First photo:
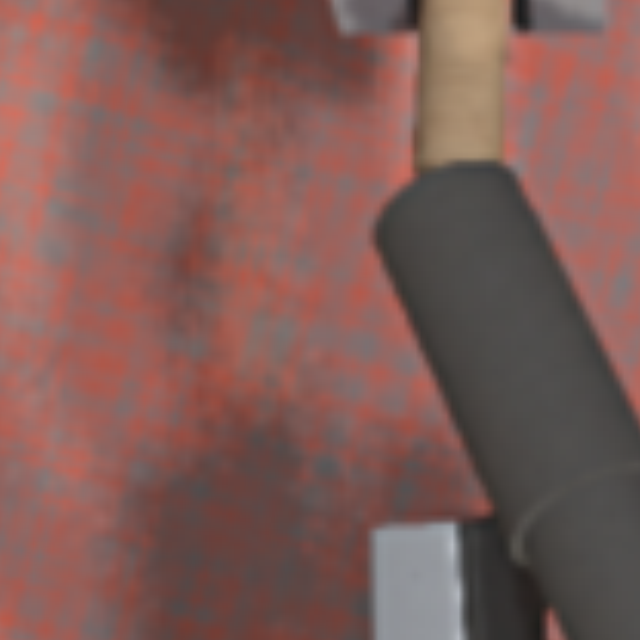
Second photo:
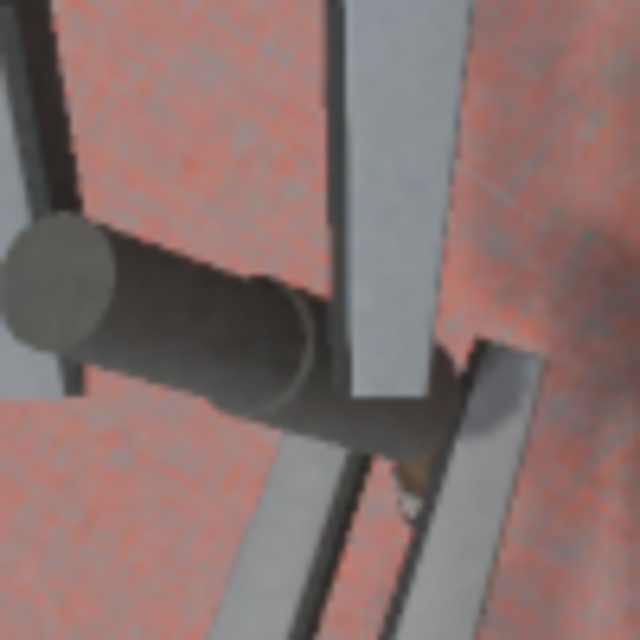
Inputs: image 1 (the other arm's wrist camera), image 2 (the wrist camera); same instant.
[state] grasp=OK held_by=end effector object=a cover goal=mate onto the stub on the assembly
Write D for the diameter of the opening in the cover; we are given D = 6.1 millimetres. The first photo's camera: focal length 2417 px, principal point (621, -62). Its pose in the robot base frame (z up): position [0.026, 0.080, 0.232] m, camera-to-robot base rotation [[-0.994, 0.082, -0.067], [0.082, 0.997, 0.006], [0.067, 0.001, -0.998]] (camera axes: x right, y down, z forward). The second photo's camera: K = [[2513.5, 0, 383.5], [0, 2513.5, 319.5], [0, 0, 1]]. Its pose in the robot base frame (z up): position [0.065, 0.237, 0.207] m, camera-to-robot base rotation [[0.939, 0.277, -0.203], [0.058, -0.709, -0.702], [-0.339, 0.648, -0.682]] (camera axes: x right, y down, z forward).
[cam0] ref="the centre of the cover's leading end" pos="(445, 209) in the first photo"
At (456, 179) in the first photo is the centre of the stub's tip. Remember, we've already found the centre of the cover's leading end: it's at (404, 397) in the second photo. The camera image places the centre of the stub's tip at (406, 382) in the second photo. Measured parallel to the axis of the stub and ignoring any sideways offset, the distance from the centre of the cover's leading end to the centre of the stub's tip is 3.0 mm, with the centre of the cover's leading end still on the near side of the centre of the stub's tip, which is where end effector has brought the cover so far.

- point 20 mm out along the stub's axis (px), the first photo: (443, 474)
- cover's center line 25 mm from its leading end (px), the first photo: (602, 539)
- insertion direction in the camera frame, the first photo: [0.00, -0.83, 0.56]
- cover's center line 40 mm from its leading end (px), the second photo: (119, 302)
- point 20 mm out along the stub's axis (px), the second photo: (395, 336)
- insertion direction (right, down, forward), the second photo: [0.04, 0.19, 0.98]
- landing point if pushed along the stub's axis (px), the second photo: (406, 403)
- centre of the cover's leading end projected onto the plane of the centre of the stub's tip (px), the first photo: (447, 167)
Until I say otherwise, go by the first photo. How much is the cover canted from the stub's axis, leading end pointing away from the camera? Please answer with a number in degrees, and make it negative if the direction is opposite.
+9
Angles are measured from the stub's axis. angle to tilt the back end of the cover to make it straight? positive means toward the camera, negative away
-9°
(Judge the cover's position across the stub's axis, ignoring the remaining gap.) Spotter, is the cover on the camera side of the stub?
Yes
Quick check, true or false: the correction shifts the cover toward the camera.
False
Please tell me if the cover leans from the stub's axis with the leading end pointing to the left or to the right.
left
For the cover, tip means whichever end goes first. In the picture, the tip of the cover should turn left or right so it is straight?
right
